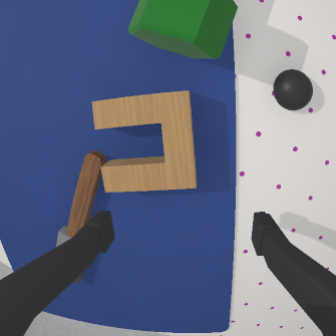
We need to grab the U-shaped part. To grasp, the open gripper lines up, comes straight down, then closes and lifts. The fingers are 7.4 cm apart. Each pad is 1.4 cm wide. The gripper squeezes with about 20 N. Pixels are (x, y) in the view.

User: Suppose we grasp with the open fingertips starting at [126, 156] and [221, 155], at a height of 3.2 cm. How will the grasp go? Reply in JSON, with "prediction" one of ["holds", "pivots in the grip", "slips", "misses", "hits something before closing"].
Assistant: {"prediction": "misses"}
